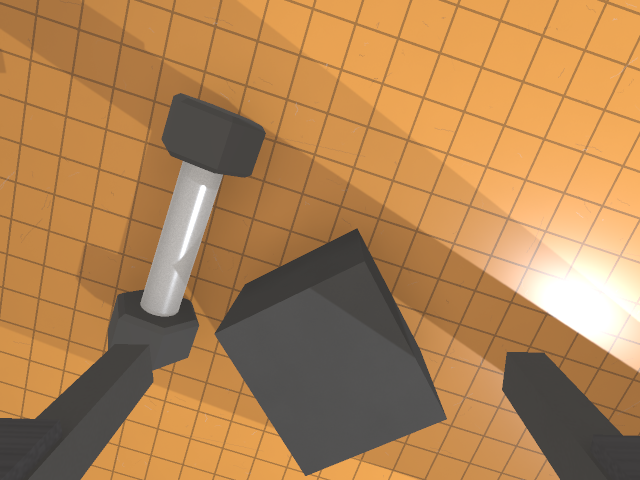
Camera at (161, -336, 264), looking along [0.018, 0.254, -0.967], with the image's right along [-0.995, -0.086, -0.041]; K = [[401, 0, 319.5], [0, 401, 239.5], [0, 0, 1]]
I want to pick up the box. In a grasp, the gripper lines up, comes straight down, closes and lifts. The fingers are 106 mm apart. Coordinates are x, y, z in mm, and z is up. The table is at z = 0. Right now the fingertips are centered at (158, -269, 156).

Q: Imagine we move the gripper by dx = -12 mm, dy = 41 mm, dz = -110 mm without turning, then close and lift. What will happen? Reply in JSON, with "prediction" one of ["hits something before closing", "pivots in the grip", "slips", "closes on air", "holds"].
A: {"prediction": "hits something before closing"}

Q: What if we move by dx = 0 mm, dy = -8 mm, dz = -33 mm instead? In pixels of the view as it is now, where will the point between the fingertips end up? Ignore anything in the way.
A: (329, 298)

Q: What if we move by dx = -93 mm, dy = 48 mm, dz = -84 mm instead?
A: (496, 375)

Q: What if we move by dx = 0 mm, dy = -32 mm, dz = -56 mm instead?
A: (335, 222)

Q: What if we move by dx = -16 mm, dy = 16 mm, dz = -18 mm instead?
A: (366, 381)

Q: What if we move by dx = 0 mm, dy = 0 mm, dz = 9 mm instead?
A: (323, 384)

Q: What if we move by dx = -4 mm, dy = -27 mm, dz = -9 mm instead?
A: (348, 272)

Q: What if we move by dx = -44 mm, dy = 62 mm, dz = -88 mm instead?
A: (398, 385)
